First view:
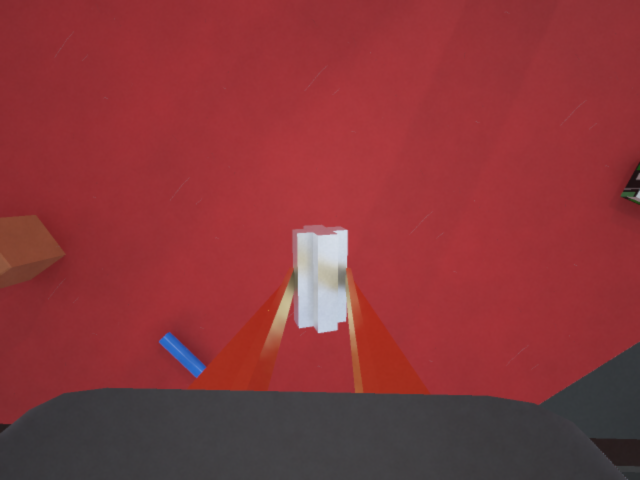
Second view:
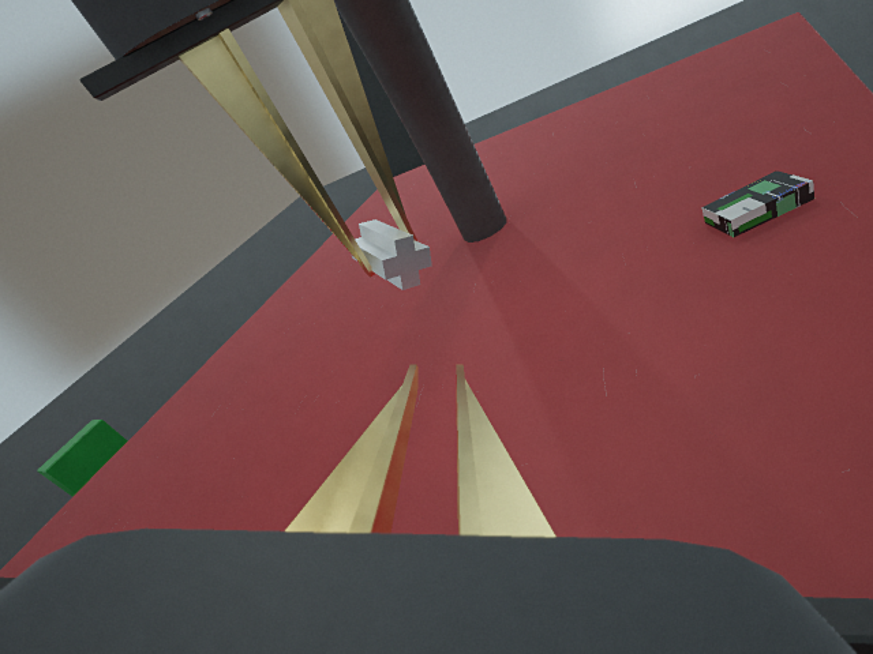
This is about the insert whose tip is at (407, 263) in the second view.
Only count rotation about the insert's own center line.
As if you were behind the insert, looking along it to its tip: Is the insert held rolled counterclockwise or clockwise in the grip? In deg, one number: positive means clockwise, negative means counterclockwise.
-20
